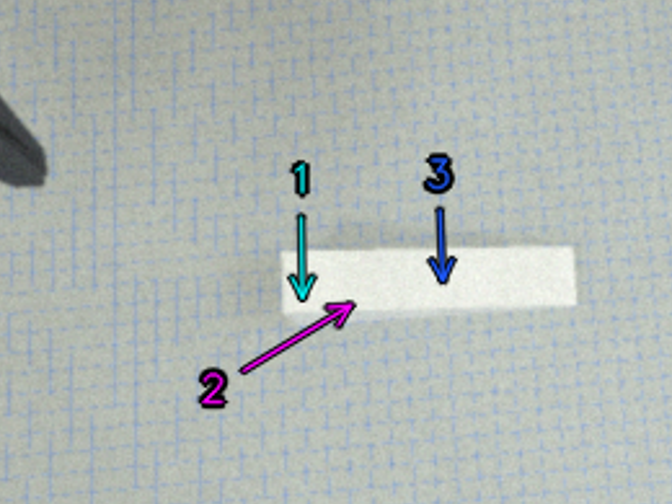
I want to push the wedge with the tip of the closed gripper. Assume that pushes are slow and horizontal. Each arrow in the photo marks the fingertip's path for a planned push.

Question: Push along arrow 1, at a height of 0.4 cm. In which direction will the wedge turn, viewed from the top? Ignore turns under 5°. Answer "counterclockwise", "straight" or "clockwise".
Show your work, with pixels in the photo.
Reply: The push goes from (301, 216) to (302, 297).
In the photo, it goes mostly down.
The center of mass is at (399, 284).
The push's line passes left of the center of mass.
Pushing down, left of the center of mass, turns it counterclockwise.
Answer: counterclockwise
